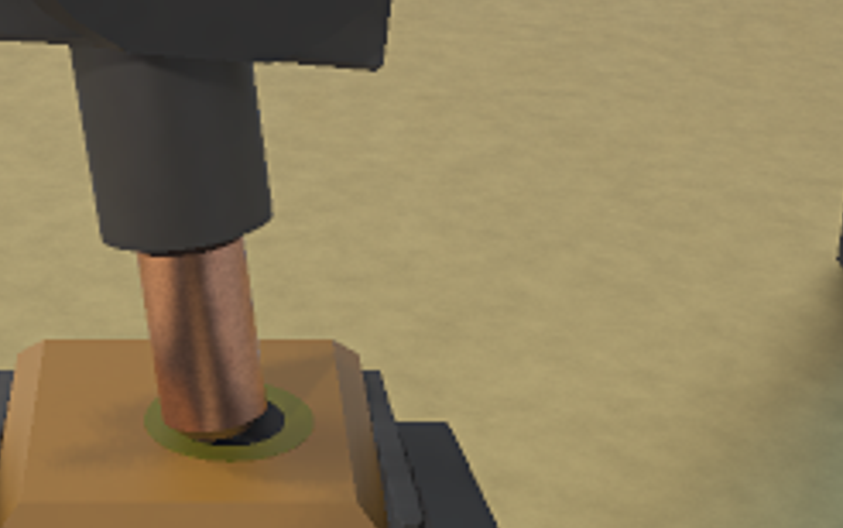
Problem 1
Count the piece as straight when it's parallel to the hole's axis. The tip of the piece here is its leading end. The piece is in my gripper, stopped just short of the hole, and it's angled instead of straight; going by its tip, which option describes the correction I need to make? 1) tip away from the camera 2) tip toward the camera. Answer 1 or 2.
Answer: 1
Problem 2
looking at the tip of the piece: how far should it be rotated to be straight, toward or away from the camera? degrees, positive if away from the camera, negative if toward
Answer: +7°
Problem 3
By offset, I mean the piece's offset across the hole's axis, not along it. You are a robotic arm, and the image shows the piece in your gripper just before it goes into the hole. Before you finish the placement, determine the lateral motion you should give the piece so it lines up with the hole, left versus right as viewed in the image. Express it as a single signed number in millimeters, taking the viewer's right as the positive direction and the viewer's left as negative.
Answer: +0.7 mm
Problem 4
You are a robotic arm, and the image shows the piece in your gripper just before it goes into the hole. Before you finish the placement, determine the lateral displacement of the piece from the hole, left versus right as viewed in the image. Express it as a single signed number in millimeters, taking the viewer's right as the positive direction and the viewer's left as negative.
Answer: -0.7 mm
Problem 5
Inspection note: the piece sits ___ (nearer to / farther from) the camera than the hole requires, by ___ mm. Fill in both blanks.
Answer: Nearer to, 1.6 mm
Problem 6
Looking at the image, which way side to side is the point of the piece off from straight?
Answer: Right
